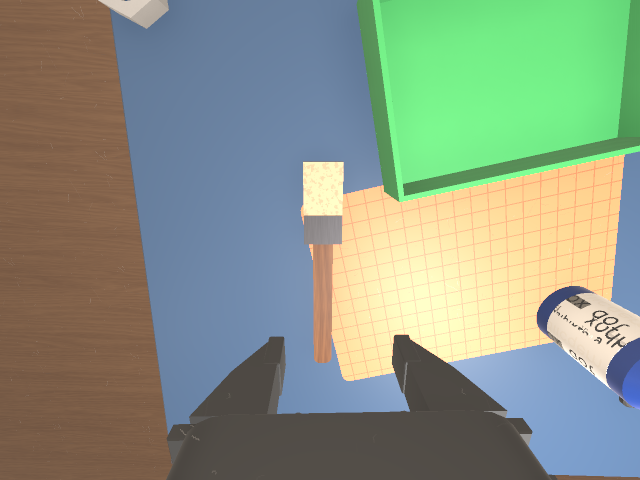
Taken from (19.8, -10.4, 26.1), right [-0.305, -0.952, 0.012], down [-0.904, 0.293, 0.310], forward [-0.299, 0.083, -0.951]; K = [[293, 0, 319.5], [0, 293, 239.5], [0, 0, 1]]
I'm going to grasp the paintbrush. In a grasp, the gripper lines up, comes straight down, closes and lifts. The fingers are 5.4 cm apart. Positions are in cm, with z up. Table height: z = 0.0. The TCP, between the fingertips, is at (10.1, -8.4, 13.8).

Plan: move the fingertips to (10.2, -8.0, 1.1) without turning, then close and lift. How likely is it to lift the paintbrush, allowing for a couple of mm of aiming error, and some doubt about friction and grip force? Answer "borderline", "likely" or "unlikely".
borderline
